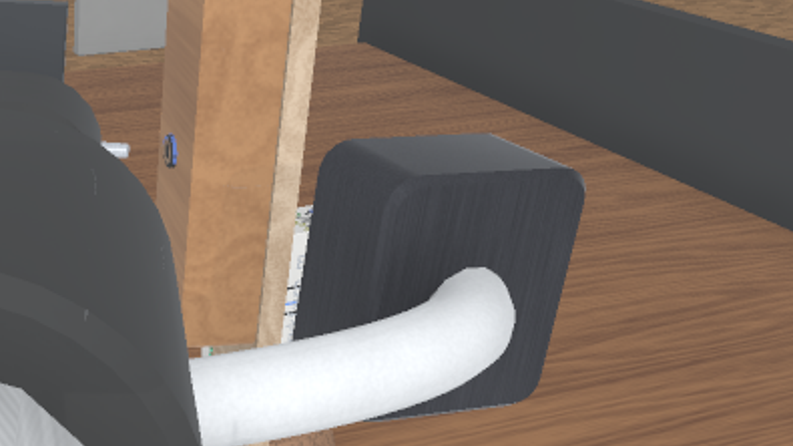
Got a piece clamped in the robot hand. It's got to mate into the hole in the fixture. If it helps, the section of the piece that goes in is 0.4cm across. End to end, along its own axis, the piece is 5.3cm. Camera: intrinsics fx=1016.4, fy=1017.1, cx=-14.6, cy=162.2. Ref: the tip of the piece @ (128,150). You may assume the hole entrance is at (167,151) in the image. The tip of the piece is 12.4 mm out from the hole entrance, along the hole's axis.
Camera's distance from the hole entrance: 29.5 cm
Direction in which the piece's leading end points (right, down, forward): [0.99, 0.07, -0.16]
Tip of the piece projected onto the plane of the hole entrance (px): (172,148)

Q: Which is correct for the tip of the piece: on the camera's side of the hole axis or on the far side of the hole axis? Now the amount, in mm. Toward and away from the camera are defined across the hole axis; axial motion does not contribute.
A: Unclear from this view: somewhere between 13 mm to the camera's side and 2 mm to the camera's side. A closer look or another angle would help.

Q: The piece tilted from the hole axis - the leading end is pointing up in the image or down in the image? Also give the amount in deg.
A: Unclear from this view: somewhere between 14° up and 17° down. I'd look again from closer, or from another side.

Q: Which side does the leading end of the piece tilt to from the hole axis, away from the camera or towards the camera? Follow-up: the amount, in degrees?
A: Hard to tell from this view: somewhere between 32° towards and 2° away. A closer look or another angle would help.
